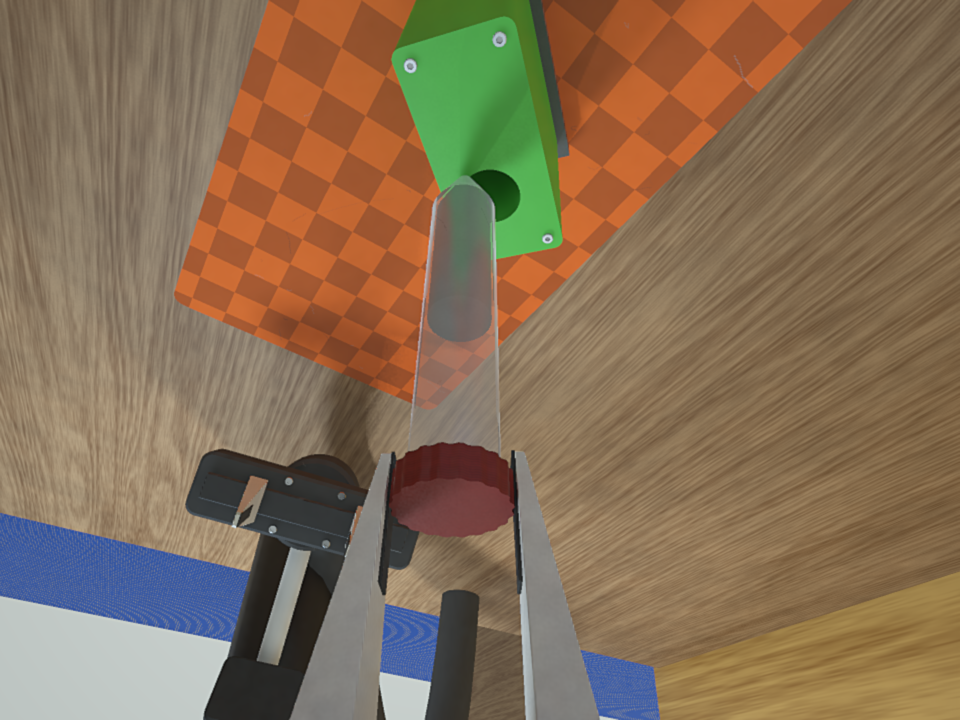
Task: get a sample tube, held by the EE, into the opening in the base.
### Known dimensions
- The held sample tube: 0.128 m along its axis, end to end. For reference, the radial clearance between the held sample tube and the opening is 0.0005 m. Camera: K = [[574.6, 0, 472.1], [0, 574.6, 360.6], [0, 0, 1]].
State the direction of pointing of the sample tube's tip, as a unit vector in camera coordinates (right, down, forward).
[0.01, -0.75, 0.67]
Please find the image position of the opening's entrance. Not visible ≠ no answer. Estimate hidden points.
[490, 196]
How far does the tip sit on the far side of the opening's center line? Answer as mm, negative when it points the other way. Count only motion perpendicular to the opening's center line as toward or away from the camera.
-5.6
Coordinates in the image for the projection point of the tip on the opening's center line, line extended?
[490, 199]
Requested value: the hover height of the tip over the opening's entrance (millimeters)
1.4 mm
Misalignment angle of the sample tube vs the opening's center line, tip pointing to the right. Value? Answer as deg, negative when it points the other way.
-3
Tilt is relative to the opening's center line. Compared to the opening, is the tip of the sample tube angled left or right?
Left.
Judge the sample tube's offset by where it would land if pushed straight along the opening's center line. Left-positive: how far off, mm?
9.9 mm
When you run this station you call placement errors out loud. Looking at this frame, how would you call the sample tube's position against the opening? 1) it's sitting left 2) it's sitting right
1
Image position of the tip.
[464, 182]
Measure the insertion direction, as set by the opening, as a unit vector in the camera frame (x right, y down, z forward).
[0.07, -0.74, 0.67]
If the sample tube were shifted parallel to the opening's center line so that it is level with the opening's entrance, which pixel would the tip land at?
[465, 179]
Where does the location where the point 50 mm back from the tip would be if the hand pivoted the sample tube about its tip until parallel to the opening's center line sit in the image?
[451, 270]
